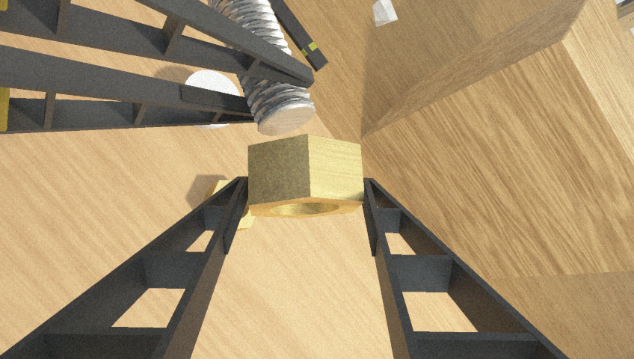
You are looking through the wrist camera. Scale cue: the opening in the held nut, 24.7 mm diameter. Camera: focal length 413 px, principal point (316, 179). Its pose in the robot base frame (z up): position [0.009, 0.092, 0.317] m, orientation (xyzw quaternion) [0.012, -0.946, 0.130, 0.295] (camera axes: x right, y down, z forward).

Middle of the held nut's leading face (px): (302, 154)
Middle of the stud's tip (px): (287, 121)
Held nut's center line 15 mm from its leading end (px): (304, 194)
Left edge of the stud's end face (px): (261, 132)
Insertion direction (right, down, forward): [-0.38, -0.90, 0.22]
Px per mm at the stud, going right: 2.6
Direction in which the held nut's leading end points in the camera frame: [-0.05, -0.97, 0.24]
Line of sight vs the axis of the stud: 68°
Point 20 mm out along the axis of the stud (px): (307, 169)
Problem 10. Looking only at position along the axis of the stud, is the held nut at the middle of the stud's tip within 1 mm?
No
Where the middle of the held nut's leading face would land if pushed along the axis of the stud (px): (288, 119)
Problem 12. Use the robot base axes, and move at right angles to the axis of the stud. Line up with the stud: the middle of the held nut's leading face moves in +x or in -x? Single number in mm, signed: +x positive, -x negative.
-1.1
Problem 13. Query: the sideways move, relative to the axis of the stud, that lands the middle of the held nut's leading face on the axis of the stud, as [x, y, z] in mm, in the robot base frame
[-1.1, 0.0, -2.0]
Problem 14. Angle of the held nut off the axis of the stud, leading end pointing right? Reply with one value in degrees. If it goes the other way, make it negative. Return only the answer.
19
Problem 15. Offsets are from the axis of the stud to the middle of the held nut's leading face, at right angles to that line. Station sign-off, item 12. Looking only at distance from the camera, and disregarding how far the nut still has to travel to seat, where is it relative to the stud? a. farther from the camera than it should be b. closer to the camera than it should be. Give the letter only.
b
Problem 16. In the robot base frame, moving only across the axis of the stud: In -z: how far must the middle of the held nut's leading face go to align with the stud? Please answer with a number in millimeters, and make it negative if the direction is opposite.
2.0
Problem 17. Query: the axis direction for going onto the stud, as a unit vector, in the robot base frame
[0.28, -0.95, -0.17]
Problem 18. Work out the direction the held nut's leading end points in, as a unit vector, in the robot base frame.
[0.01, -1.00, 0.02]
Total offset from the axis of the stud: 2.2 mm
